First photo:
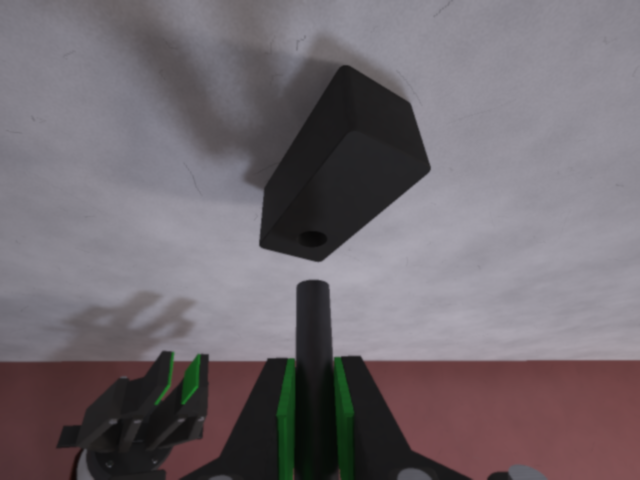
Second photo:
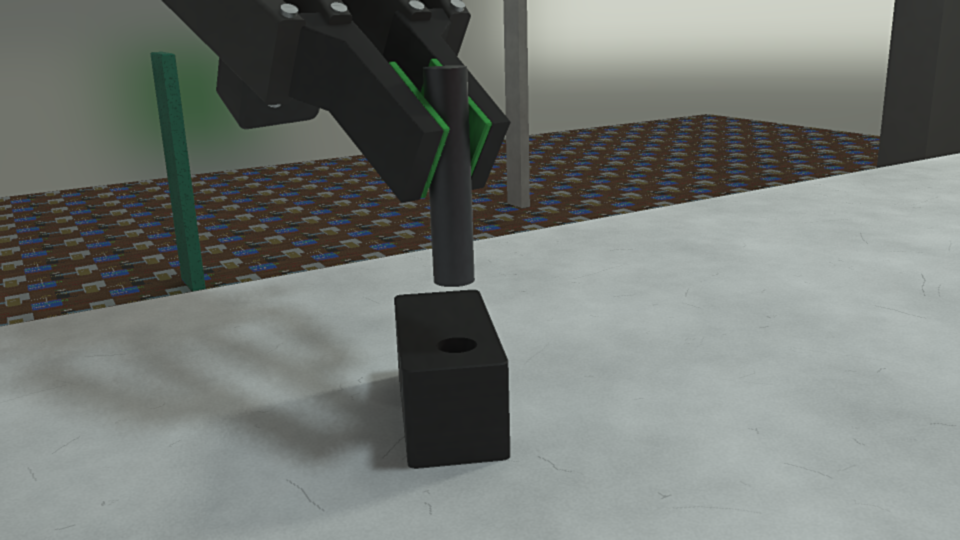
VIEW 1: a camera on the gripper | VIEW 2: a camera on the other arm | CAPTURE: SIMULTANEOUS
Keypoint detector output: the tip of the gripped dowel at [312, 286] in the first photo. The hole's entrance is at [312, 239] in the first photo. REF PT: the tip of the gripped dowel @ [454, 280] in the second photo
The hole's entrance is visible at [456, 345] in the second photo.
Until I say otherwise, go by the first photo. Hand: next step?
It's lined up and straight, so push it straight in.
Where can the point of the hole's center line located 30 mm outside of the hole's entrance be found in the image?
[313, 315]
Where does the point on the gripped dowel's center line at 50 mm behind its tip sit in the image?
[316, 462]
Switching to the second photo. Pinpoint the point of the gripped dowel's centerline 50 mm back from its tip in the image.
[446, 101]
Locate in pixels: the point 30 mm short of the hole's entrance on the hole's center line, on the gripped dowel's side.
[452, 245]
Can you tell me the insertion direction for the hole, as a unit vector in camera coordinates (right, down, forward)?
[0.03, 0.96, 0.29]
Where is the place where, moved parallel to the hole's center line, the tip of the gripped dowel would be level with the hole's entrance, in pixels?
[456, 345]
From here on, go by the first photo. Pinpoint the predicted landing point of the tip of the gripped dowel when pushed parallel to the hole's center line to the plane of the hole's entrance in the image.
[312, 239]
